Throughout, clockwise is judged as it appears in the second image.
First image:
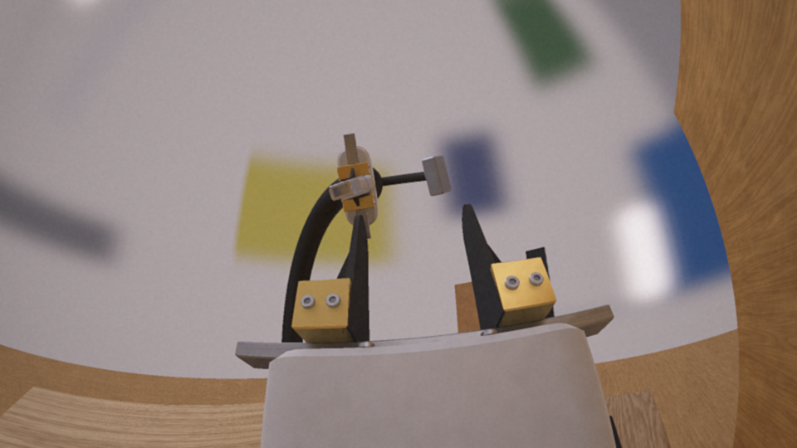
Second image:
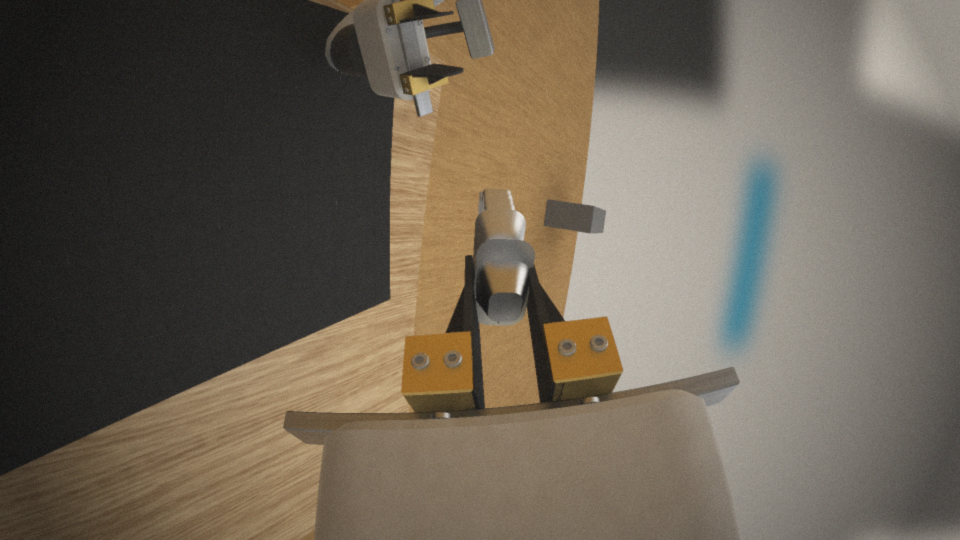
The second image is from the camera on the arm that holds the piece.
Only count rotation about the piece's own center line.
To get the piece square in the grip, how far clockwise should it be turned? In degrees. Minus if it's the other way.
-9
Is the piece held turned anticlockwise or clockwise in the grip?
clockwise
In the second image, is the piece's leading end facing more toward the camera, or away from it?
away
